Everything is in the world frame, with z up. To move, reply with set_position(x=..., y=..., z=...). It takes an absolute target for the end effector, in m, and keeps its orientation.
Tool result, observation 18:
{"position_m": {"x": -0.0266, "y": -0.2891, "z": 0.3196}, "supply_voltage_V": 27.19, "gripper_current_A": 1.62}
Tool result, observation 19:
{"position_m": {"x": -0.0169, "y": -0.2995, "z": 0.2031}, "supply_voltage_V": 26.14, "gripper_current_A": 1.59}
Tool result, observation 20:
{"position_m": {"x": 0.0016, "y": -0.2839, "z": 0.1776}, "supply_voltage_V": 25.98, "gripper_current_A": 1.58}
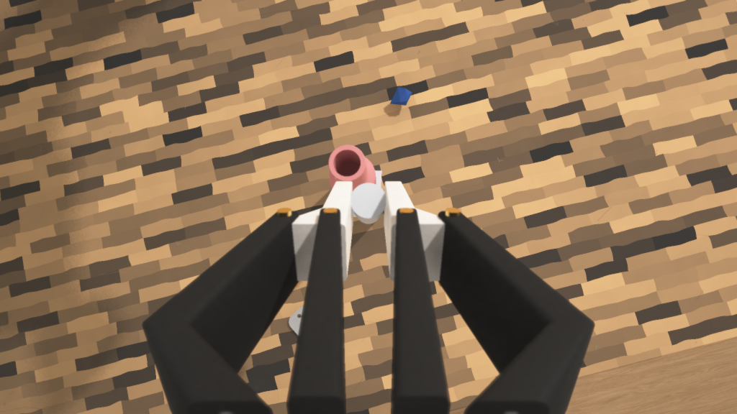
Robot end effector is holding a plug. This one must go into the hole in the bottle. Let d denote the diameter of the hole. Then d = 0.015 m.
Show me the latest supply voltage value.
25.98 V
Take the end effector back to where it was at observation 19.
set_position(x=-0.0169, y=-0.2995, z=0.2031)
